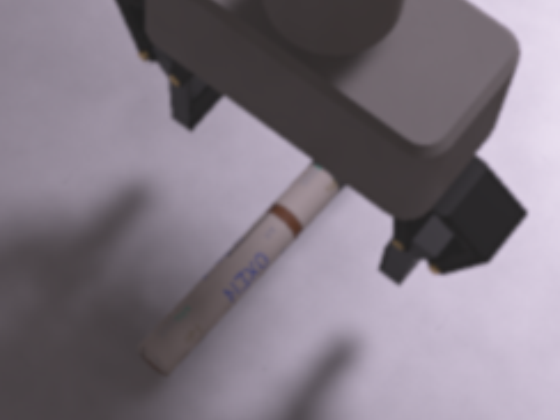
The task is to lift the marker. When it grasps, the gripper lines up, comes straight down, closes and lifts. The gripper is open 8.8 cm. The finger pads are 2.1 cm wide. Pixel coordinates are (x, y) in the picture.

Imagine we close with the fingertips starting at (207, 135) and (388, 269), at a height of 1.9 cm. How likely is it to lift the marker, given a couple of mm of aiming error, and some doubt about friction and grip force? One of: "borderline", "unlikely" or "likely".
unlikely
